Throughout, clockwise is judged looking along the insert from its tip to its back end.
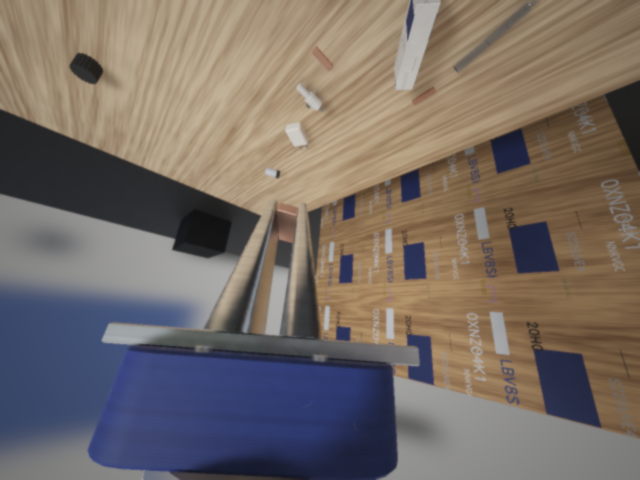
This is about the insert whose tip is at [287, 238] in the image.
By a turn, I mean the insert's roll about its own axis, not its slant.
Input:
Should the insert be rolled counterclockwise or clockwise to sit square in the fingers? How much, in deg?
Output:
Clockwise, 9 degrees
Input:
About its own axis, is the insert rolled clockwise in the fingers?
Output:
No
